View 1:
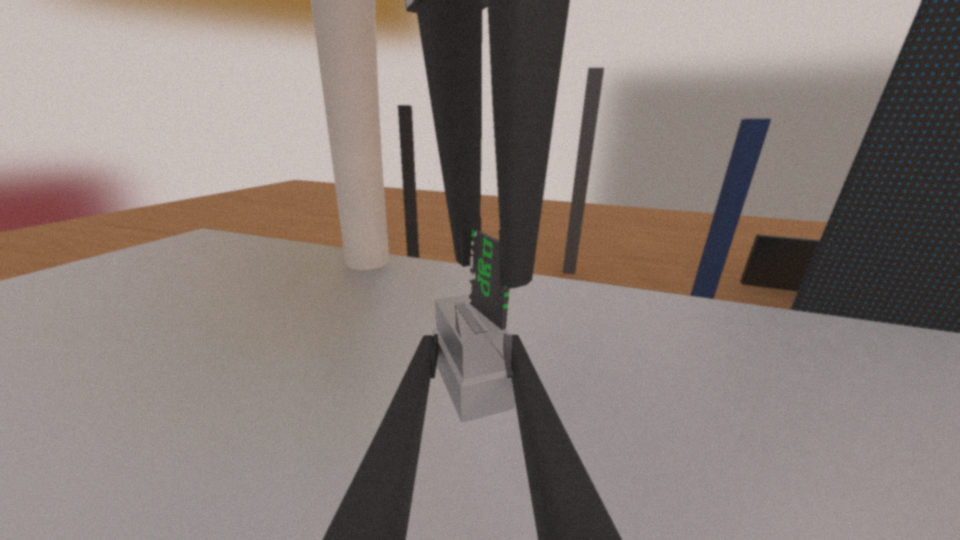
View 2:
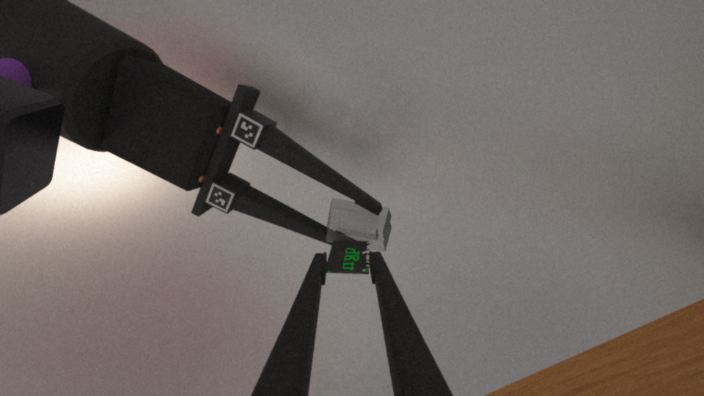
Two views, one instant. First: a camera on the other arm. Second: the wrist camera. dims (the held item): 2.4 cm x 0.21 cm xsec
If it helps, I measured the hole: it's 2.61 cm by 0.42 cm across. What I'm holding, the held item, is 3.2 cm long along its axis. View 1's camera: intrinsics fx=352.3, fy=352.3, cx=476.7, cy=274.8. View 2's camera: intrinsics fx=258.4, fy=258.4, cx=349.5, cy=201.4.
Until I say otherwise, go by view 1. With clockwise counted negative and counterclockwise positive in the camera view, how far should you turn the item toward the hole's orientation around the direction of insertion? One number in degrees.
-11°
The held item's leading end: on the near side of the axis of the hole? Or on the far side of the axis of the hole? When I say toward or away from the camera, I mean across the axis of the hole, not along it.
near side
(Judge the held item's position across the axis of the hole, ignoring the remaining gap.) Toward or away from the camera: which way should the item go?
Away from the camera
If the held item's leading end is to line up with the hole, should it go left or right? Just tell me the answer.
left
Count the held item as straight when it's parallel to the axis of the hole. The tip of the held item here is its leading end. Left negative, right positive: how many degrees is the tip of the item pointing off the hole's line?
-3°
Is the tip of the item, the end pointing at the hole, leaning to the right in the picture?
No
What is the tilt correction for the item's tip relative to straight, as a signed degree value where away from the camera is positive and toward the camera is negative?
-2°
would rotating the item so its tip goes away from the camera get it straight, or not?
no
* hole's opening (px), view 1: (469, 315)
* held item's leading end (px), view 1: (486, 315)
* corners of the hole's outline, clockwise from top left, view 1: (455, 303), (464, 302), (486, 330), (475, 332)
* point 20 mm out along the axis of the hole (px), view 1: (468, 268)
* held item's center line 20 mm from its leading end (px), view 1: (489, 268)
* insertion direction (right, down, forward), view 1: [0.00, 0.94, 0.35]
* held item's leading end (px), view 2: (351, 242)
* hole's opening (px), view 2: (358, 234)
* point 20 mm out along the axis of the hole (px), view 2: (358, 250)
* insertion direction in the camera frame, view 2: [0.03, -0.35, 0.94]
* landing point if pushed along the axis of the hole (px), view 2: (351, 241)
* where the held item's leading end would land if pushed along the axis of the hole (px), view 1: (486, 317)
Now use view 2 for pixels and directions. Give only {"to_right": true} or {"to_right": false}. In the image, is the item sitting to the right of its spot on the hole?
{"to_right": false}
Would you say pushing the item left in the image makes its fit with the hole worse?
Yes
